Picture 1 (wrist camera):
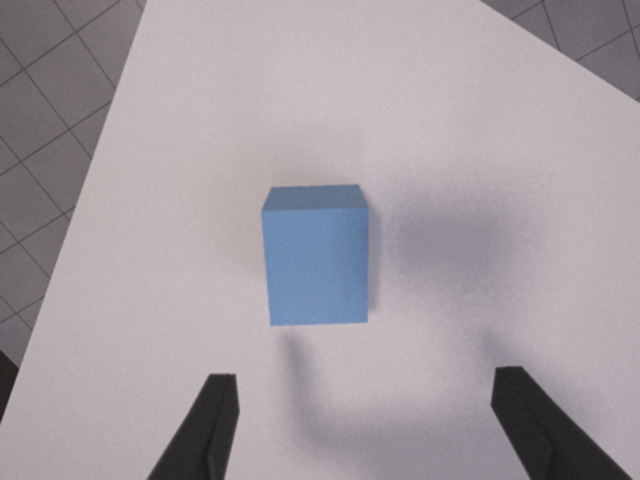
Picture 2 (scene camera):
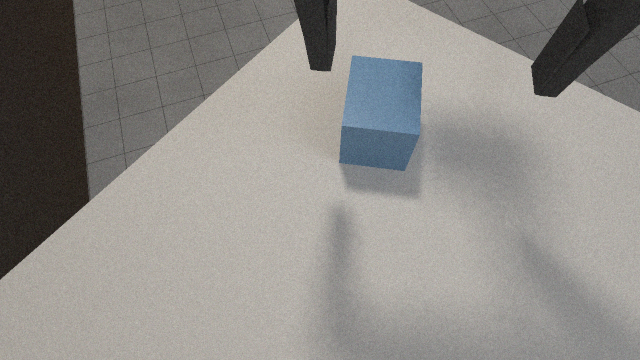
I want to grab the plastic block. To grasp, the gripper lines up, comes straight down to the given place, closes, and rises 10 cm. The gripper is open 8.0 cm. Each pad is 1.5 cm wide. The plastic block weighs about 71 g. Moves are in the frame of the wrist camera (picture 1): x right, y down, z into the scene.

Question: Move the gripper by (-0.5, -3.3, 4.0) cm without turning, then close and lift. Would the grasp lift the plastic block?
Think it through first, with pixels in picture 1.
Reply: Open fingertips: (243, 276) and (439, 271)
Their height above the table: 3.5 cm
Way in: clear.
The fingers overlap it by 0.5 cm from their tips.
Width at the pads: 4.0 cm
Once gripped, the pads press on it head-on.
Weight: about 71 g
Center of mass: (316, 251), 0.4 cm horizontally from the middle of where it's gripped
The pads can hold that.
Answer: Yes
